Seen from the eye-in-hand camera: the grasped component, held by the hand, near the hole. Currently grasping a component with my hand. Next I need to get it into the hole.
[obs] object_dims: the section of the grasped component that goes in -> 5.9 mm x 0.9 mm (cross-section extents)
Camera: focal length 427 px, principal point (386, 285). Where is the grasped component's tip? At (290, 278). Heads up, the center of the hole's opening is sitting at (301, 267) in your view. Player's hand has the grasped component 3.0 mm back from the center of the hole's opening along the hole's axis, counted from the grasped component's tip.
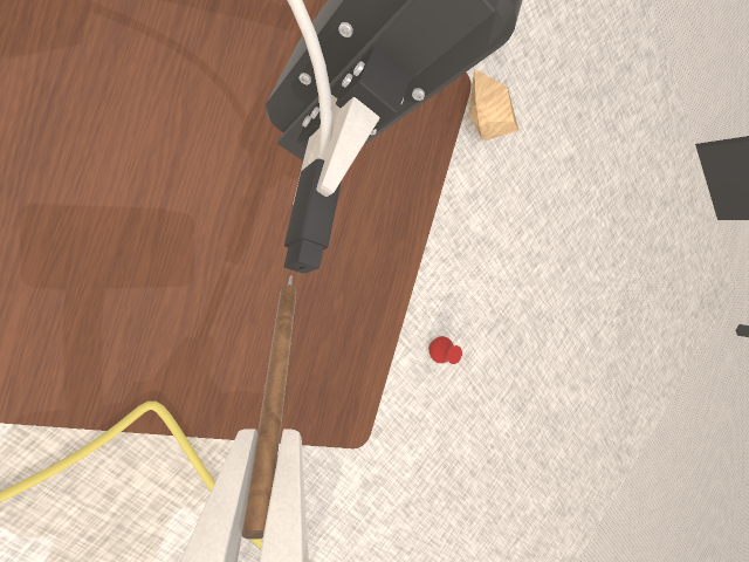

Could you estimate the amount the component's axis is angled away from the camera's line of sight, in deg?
49 deg
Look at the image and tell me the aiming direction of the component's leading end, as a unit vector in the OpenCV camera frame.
[-0.04, -0.76, 0.65]
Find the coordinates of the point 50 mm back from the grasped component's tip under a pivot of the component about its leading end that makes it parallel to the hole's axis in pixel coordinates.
(258, 422)
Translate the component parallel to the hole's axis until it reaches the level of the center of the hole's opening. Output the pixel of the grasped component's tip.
(291, 270)
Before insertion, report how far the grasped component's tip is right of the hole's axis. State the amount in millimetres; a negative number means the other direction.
-3
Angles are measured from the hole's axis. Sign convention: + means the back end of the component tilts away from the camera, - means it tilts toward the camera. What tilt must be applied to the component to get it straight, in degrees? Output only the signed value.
+28
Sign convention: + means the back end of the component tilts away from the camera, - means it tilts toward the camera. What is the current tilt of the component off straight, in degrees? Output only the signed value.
-28
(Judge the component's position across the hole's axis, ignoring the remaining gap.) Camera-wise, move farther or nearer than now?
Nearer
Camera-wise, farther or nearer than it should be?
Farther
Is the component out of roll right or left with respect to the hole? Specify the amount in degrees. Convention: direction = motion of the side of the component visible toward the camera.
Hard to tell from this view: probably between 38 deg left and 5 deg left. I'd look again from closer, or from another side.
